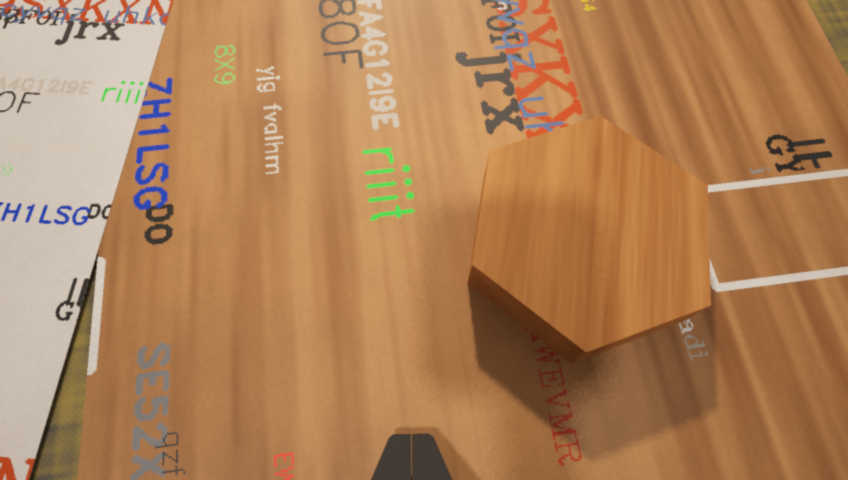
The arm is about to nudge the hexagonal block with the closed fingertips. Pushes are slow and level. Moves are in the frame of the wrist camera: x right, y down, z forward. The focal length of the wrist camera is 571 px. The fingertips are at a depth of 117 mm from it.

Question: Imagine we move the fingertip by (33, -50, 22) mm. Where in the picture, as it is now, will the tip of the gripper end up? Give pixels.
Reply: (550, 205)

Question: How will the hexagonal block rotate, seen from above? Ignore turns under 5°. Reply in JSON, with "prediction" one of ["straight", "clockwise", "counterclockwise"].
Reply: {"prediction": "clockwise"}

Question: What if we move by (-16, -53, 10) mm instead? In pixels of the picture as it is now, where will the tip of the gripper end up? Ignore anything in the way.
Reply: (339, 188)
